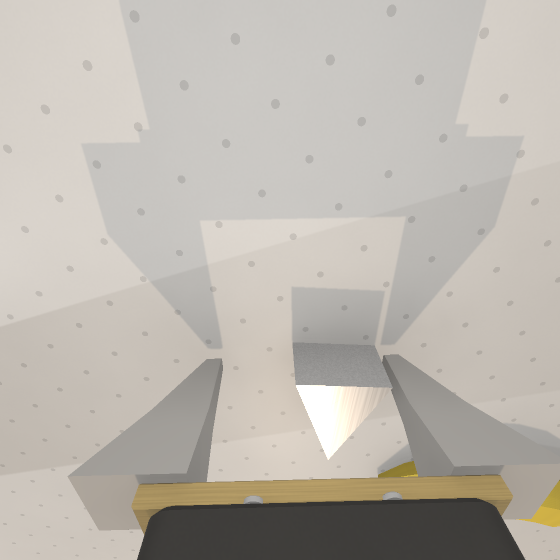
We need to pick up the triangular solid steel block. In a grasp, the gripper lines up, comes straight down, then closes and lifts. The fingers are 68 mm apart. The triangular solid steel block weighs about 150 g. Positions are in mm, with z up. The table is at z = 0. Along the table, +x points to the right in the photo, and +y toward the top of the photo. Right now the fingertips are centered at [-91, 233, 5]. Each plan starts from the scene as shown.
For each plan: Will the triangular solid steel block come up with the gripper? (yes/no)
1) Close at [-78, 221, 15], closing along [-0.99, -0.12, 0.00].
yes
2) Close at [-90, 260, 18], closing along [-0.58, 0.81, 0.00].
no
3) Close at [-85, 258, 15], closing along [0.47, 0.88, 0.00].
no
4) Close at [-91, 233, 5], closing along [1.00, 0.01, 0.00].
yes
